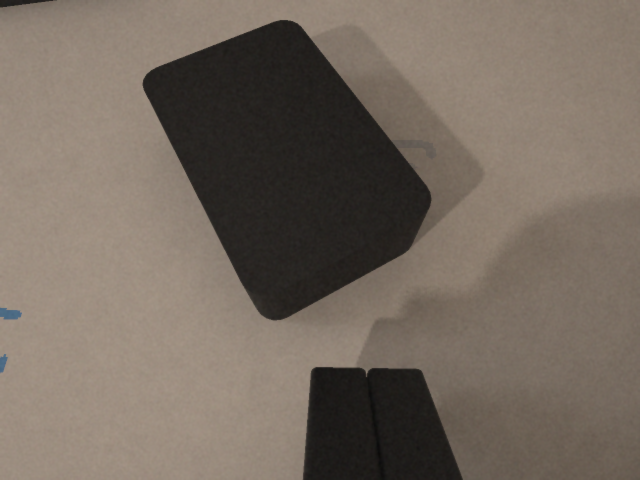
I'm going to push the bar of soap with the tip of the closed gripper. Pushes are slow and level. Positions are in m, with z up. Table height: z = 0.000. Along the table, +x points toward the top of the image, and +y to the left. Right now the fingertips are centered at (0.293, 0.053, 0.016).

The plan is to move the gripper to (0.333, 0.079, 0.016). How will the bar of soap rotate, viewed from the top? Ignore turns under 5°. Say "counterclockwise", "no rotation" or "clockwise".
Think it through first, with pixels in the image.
The push goes from (365, 385) to (269, 244).
In the image, it goes mostly up.
The center of mass is at (280, 160). Projected to the push's height, it's at (279, 155).
The push's line passes left of the center of mass.
Pushing up, left of the center of mass, turns it clockwise.
Answer: clockwise

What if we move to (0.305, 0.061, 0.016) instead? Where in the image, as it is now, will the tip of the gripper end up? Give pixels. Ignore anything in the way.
(331, 340)

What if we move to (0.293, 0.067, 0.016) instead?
(311, 385)

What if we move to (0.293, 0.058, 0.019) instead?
(344, 384)

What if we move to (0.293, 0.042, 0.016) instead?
(407, 385)

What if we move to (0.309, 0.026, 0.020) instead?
(468, 319)
